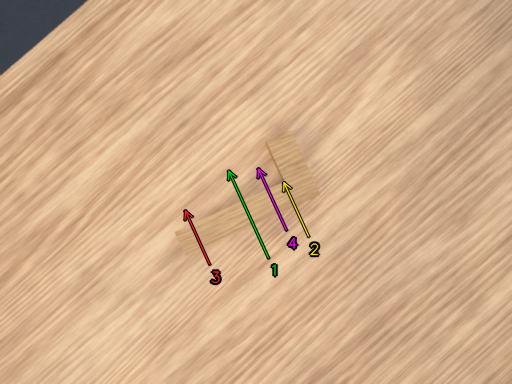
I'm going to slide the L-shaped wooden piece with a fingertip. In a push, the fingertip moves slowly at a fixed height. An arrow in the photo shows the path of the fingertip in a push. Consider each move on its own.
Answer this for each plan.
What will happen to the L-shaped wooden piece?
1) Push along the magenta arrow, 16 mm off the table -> It slides, and turns counterclockwise by about 30° (seen from above).
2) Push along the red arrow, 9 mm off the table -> It slides, and turns clockwise by about 25° (seen from above).
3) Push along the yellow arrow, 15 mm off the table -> It slides, and turns counterclockwise by about 20° (seen from above).
